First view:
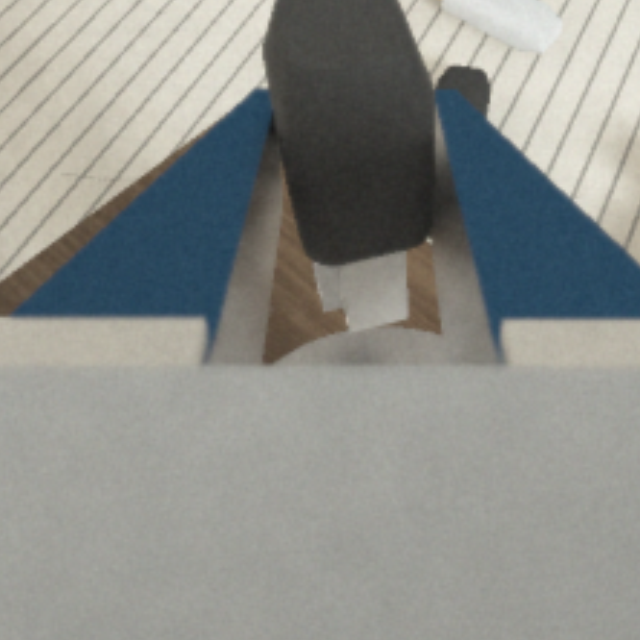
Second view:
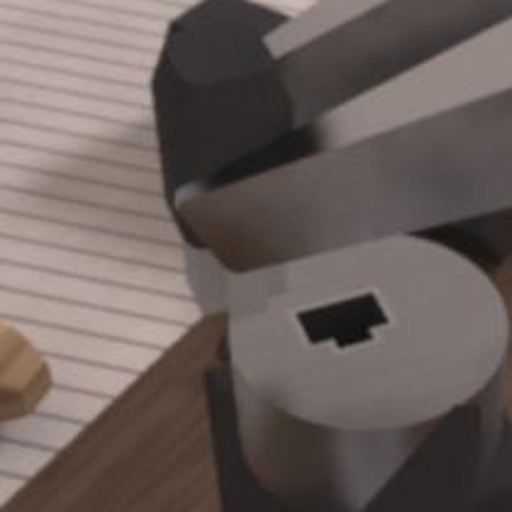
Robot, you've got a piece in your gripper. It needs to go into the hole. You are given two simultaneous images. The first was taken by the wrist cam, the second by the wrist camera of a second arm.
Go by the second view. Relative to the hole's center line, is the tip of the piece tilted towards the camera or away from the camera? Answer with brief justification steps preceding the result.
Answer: If it were straight, the piece would be seen about 46° from end-on
It's seen about 43° from end-on
Its top leans 46 - 43 = 3° towards the camera, so its tip points away from the camera
=> away
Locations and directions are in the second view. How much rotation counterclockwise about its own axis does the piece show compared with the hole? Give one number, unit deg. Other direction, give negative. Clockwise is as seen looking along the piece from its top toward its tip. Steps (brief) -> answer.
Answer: Across its tip, its midline runs from (194, 300) to (278, 277)
Matched to the hole, that would run from (194, 300) to (279, 277)
So it's rolled about 1° counterclockwise
=> 1
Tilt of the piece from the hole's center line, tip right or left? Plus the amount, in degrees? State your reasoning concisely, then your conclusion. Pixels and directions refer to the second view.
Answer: Tip at (237, 288)
30 mm back along its center line: (224, 118)
If it were straight, that would be at (219, 108)
The difference has a component of 4.5 px right
At about 8.61 px/mm, that's 4.5 / 8.61 = 0.5 mm
Its top leans asin(0.5 / 30) = 1° that way, so its tip points left
=> left, 1 degree
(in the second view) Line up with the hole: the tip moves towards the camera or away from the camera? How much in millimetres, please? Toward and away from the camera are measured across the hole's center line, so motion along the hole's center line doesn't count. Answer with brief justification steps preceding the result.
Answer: The second view: tip at (237, 288), hole at (342, 318)
The first view: tip at (366, 284), hole at (403, 449)
Let g be the gap along the axis, d the offset away from the second view's camera, and s the offset to the right in the second view
s ≈ -14.1 mm
In the second view it looks 4.5 mm out along the axis: 0.71 g + 0.71 d + 0.03 s = 4.5
In the first view it looks -5.9 mm across the axis (right is positive): 1.0 d + 0.05 s = -5.9
Solving: g = 12.1 mm, d = -5.2 mm
=> away, 5.2 mm
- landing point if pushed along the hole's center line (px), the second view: (243, 351)
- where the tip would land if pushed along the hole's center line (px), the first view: (365, 339)
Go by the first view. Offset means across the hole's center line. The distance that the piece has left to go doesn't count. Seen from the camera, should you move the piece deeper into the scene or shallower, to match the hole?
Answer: Shallower
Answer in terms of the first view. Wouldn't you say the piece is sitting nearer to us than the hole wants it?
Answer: No
